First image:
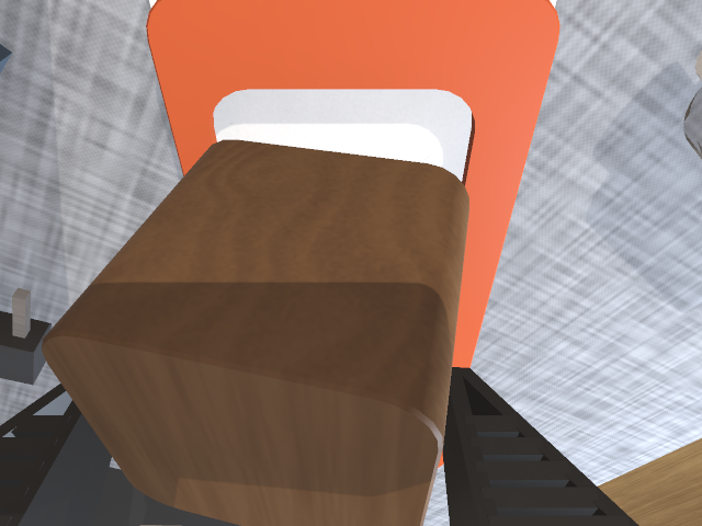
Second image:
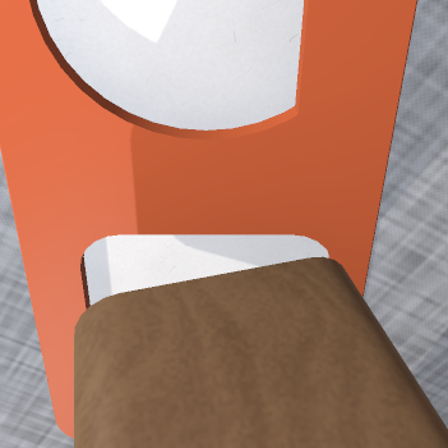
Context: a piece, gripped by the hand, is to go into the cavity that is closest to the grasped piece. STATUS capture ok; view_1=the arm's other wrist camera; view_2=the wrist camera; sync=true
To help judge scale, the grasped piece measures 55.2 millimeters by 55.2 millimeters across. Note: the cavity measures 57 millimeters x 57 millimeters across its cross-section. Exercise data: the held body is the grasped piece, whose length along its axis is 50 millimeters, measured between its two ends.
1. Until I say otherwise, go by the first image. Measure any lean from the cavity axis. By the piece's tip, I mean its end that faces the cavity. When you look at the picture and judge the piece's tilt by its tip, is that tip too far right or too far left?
The tip is too far right.
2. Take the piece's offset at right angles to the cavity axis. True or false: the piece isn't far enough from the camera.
False
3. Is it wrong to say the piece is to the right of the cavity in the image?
Yes
